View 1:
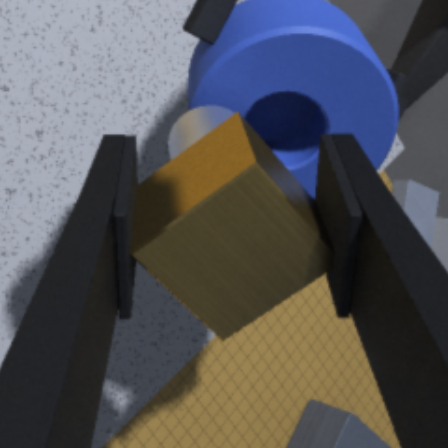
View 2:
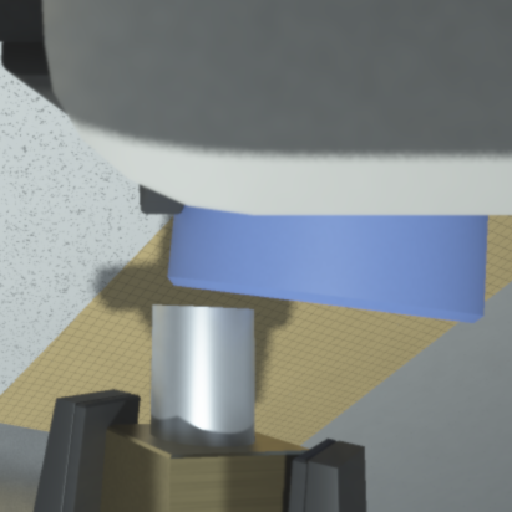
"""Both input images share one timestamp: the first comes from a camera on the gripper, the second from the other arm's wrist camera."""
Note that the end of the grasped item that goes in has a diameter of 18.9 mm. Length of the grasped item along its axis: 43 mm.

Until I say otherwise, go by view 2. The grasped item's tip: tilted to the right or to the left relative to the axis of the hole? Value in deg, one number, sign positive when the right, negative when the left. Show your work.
Tip at (202, 307)
30 mm back along its center line: (201, 474)
If it were straight, that would be at (186, 471)
The difference has a component of 15.5 px to the right
At about 5.61 px/mm, that's 15.5 / 5.61 = 2.8 mm
Its tail end leans asin(2.8 / 30) = 5° that way, so its tip points to the left
So: -5
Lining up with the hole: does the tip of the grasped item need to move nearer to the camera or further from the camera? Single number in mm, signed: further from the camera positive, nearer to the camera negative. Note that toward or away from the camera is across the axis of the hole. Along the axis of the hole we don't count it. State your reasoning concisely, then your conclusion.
View 2: tip at (202, 307), hole at (302, 301)
View 1: tip at (208, 141), hole at (284, 132)
Let g be the gap along the axis, d the offset away from view 2's camera, and s the offset to the right in view 2
s ≈ -17.3 mm
In view 2 it looks 3.5 mm out along the axis: 1.0 g = 3.5
In view 1 it looks -2.3 mm out along the axis: 0.49 g + 0.72 d + 0.49 s = -2.3
Solving: g = 3.5 mm, d = 6.2 mm
So: -6.2
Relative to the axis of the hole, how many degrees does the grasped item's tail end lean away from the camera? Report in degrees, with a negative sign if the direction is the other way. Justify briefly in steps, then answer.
Tip at (202, 307)
30 mm back along its center line: (201, 474)
If it were straight, that would be at (186, 471)
The difference has a component of 1.1 px nearer to the camera
At about 1.42 px/mm, that's 1.1 / 1.42 = 0.8 mm
Its tail end leans asin(0.8 / 30) = 2° that way, so its tip points further from the camera
So: -2
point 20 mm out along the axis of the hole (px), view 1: (296, 176)
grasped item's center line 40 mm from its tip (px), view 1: (236, 247)
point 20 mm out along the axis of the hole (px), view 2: (292, 418)
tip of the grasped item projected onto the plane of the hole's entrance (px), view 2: (204, 289)
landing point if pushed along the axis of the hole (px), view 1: (207, 134)
